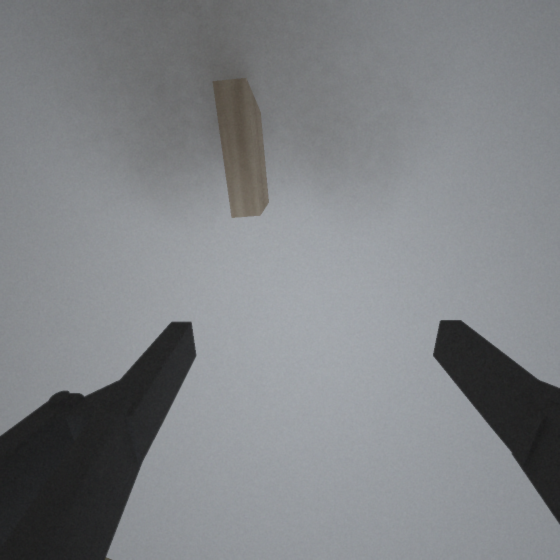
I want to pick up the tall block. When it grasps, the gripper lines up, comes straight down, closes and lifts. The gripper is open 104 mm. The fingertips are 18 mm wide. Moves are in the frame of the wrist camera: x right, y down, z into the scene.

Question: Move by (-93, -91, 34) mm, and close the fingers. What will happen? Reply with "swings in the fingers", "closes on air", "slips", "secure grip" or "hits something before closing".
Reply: hits something before closing

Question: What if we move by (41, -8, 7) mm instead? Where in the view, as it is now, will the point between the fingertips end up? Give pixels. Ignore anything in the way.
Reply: (402, 318)

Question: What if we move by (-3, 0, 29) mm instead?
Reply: (301, 327)

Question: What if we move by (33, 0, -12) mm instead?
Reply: (403, 345)

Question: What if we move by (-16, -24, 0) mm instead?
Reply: (275, 283)
